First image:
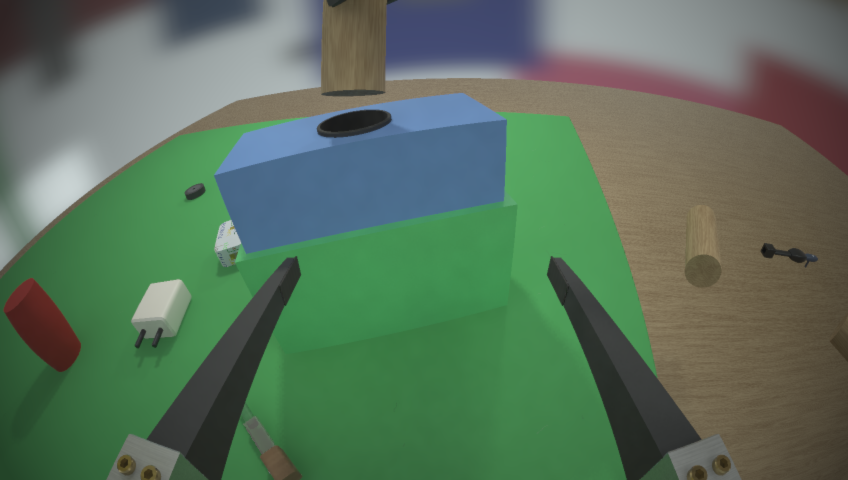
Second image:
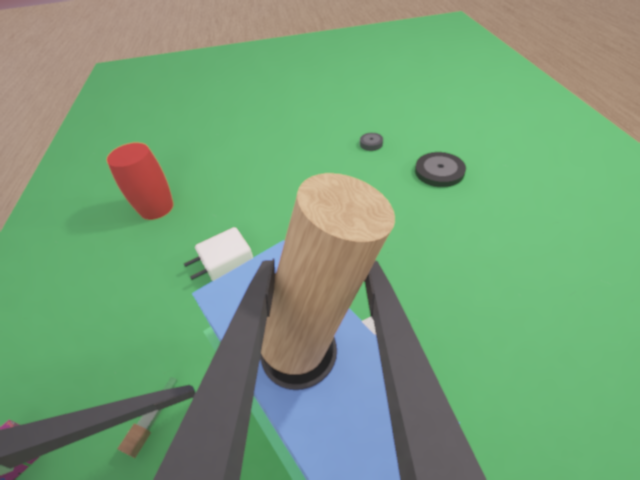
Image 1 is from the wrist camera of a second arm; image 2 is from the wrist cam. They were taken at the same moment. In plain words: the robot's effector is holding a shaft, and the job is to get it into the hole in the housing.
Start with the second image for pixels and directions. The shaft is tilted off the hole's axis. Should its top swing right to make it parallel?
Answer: No

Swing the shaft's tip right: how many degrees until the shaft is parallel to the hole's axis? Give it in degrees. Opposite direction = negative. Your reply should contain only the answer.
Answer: 19

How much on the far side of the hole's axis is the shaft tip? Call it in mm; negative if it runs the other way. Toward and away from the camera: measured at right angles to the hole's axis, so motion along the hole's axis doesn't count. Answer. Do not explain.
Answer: -3

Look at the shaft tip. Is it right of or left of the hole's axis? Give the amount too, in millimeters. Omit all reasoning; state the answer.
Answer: Left, 2 mm

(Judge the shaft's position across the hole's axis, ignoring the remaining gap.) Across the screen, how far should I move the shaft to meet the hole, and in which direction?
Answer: 2 mm to the right

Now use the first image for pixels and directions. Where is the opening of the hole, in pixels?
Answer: x=353, y=119

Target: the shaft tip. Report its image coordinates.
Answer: x=353, y=93

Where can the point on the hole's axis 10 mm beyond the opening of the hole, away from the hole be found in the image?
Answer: x=350, y=100

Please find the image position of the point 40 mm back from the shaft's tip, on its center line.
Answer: x=354, y=13

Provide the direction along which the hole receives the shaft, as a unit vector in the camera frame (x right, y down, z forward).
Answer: [0.08, 0.80, 0.60]

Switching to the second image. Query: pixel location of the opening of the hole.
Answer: x=298, y=349

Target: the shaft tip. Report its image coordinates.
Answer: x=292, y=341

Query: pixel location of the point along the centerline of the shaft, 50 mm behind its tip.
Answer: x=321, y=269

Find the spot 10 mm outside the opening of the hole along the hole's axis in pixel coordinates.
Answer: x=295, y=339

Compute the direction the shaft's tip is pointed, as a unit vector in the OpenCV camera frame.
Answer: [-0.25, 0.69, 0.68]

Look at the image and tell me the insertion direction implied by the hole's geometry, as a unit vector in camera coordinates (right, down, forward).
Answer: [0.07, 0.67, 0.74]

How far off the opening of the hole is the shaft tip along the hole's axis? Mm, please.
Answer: 14 mm

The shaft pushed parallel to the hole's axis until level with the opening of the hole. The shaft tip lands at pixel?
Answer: x=296, y=355

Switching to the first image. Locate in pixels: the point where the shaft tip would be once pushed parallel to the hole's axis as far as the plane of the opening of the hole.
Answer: x=357, y=120
